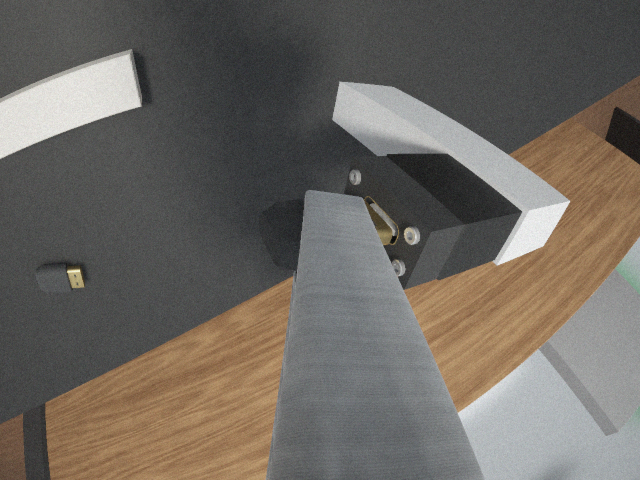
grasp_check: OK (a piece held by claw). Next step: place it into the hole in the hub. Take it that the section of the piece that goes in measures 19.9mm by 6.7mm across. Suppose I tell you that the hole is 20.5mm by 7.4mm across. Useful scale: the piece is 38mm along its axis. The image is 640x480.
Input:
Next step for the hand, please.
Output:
It's lined up and straight, so slide it straight in.
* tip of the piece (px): [375, 221]
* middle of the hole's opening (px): [379, 219]
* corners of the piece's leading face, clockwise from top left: [362, 196], [394, 231], [388, 247], [358, 212]
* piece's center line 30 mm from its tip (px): [293, 234]
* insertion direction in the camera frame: [0.90, -0.16, 0.42]
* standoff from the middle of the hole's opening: 1.7 mm
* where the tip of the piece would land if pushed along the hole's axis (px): [379, 220]
